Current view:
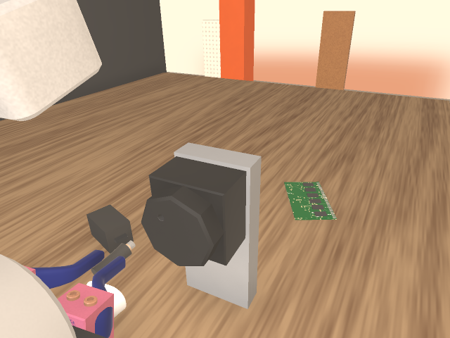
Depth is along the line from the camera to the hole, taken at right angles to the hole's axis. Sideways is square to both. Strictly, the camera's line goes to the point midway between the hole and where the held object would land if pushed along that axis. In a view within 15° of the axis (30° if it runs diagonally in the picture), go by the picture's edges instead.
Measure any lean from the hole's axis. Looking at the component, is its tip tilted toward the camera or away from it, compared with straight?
toward
